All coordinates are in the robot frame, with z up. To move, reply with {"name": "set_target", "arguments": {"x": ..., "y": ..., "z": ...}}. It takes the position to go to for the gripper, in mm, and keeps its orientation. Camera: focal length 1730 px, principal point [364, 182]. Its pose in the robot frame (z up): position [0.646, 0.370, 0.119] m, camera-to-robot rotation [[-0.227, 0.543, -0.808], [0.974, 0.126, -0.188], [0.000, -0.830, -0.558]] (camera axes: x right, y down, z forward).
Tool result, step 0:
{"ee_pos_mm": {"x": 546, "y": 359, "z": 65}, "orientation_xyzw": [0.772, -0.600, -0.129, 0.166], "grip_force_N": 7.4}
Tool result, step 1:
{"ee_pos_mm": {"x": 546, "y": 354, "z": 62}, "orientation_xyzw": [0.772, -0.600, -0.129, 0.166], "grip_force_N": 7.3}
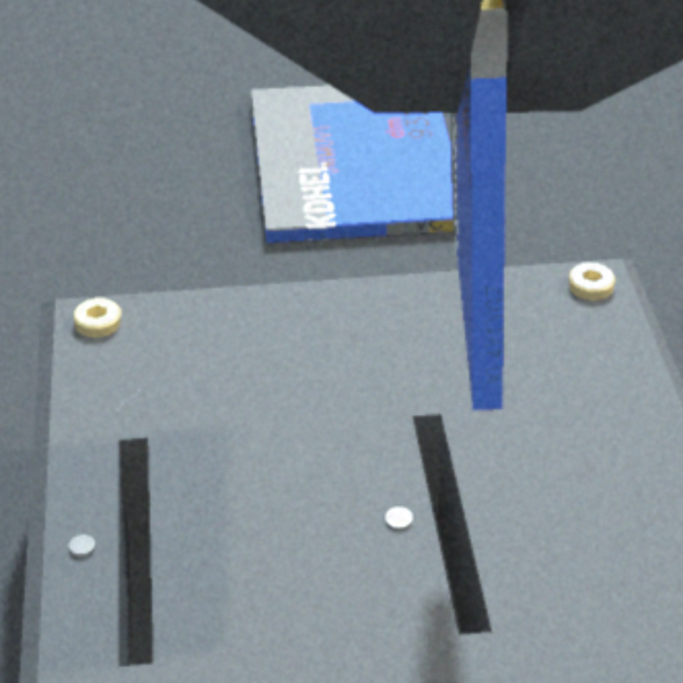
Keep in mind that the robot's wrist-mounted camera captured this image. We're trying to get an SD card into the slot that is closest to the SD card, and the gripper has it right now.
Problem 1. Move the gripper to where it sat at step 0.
{"name": "set_target", "arguments": {"x": 546, "y": 359, "z": 65}}

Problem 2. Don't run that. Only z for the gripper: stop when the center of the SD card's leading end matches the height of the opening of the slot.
{"name": "set_target", "arguments": {"x": 546, "y": 354, "z": 42}}

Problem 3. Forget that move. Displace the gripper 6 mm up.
{"name": "set_target", "arguments": {"x": 546, "y": 354, "z": 68}}
